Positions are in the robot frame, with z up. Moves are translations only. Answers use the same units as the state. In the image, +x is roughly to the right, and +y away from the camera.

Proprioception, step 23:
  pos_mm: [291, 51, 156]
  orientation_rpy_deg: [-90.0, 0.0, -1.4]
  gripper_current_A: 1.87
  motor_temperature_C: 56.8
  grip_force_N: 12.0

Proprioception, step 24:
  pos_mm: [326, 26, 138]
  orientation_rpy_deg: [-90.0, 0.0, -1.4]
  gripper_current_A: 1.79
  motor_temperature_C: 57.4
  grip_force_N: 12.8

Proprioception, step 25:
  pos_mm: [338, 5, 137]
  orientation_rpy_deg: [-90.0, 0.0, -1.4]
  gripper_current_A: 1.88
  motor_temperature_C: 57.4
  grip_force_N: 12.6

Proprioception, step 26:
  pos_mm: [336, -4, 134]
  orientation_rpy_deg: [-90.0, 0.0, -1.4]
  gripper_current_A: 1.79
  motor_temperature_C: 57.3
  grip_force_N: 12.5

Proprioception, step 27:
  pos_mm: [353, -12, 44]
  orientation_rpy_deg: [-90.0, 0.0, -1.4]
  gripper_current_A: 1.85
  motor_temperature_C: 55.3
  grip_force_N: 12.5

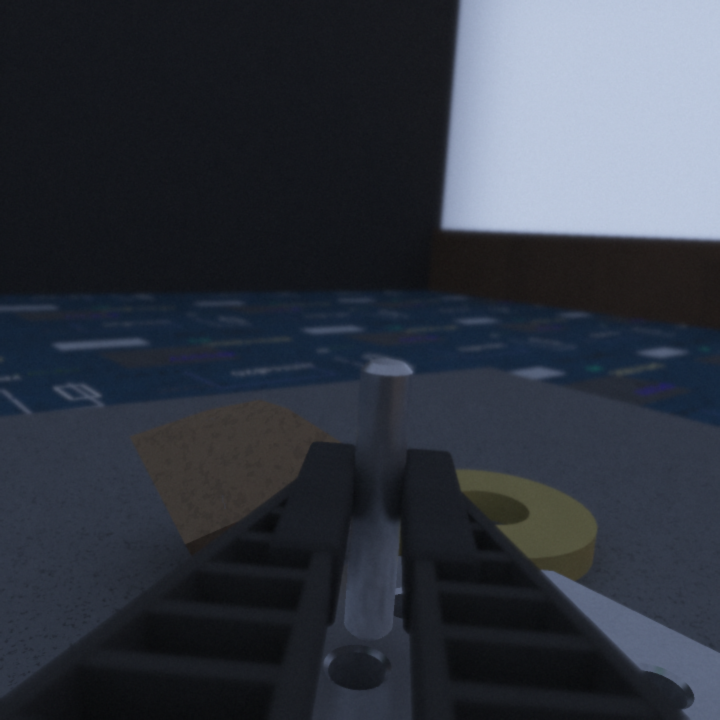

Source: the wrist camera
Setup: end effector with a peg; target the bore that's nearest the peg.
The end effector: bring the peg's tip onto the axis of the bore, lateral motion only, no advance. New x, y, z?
[352, -16, 44]
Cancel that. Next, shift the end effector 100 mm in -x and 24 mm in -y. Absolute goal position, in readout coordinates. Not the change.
[253, -36, 44]
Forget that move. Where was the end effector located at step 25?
[338, 5, 137]
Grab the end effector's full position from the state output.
[353, -12, 44]
